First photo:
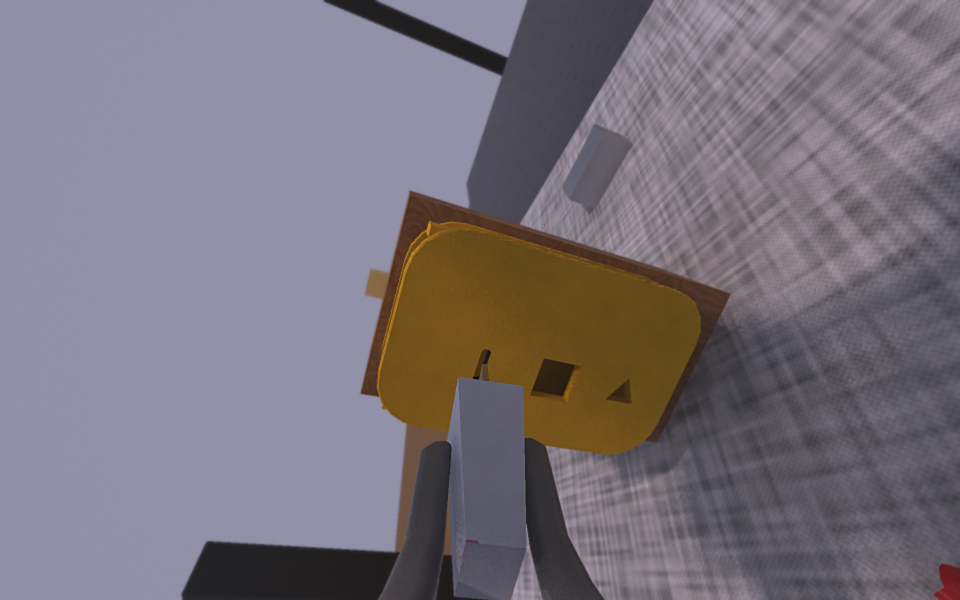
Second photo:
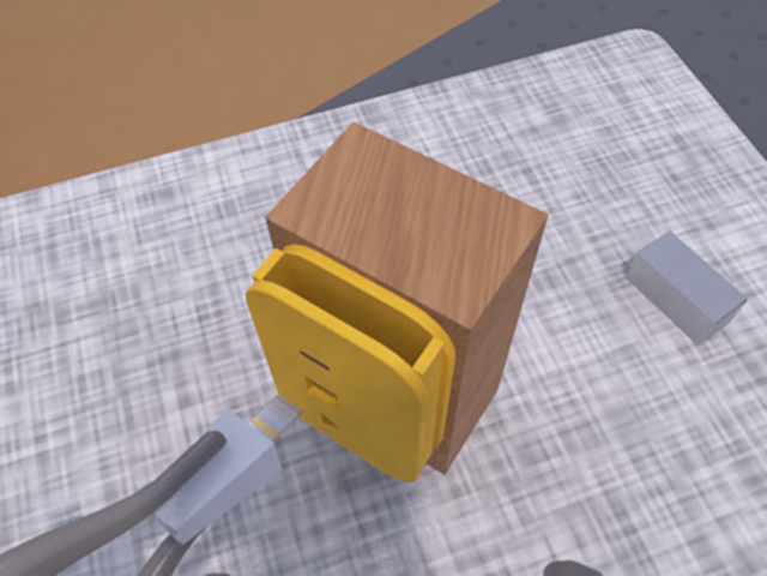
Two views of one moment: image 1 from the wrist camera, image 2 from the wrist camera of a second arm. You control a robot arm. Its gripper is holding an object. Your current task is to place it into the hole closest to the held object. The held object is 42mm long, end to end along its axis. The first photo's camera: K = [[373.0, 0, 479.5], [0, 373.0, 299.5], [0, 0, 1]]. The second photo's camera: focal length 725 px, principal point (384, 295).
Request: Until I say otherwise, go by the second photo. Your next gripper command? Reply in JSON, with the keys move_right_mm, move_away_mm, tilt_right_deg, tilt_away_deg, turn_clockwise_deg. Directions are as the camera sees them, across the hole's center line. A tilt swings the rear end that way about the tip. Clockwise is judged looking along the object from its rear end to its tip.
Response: {"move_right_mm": -1.9, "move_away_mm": 4.9, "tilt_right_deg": 8, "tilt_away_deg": 6, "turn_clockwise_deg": 8}

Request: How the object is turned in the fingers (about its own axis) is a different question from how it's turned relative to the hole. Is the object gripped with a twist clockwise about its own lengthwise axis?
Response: yes

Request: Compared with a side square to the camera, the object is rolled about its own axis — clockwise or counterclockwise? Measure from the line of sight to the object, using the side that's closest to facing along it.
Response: counterclockwise
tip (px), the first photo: (481, 379)
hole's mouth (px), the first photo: (481, 366)
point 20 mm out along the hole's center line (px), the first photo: (498, 409)
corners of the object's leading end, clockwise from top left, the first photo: (482, 363), (487, 364), (481, 395), (475, 395)
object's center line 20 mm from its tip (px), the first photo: (484, 443)
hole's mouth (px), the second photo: (314, 360)
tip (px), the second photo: (290, 403)
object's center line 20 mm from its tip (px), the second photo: (234, 457)
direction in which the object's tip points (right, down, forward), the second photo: [0.62, -0.59, 0.51]
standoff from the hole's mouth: 0.0146 m
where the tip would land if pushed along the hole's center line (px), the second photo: (323, 360)
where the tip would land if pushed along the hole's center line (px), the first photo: (471, 351)

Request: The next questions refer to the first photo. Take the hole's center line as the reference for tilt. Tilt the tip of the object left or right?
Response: Left

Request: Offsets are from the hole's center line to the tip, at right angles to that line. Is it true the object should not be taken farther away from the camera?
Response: No

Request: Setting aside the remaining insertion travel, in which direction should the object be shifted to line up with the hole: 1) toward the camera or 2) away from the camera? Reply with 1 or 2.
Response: 2
